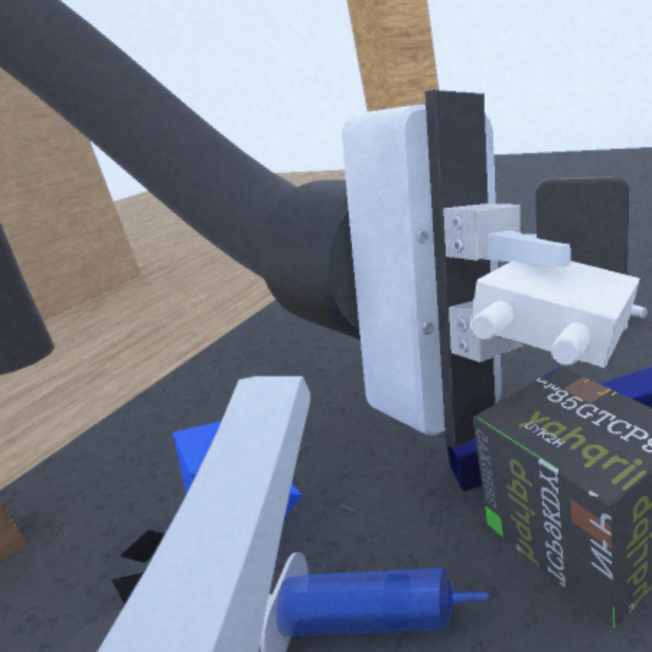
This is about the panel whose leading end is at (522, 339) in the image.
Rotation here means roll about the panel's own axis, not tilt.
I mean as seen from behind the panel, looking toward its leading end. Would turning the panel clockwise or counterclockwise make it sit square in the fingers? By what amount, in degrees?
clockwise, 13 degrees

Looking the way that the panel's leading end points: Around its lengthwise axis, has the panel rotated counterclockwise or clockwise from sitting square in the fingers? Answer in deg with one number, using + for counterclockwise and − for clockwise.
+13

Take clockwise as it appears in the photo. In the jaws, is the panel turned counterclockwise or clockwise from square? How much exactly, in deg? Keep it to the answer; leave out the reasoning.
clockwise, 13 degrees

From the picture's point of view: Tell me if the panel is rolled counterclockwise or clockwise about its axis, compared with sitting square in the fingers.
clockwise
